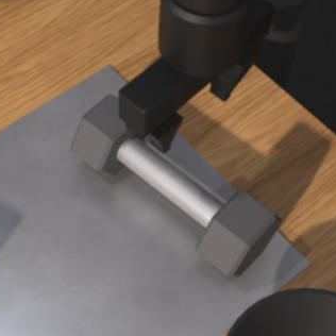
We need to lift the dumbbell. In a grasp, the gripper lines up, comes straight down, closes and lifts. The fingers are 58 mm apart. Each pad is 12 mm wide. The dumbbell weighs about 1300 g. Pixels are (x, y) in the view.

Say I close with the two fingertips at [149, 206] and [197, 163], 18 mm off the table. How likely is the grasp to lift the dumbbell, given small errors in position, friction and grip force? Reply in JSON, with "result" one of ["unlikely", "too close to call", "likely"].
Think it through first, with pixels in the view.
Way in: clear.
The fingers overlap it by 23 mm from their tips.
Width at the pads: 23 mm
Once gripped, the pads press on it head-on.
Weight: about 1300 g
Center of mass: [172, 182], 1 mm horizontally from the middle of where it's gripped
The pads can hold that.
Answer: {"result": "likely"}
